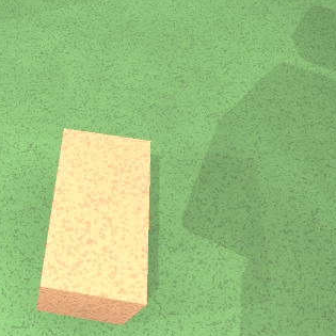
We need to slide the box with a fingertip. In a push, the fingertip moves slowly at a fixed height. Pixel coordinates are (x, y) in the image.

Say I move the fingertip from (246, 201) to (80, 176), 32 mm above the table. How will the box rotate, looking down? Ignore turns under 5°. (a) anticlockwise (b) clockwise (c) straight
a
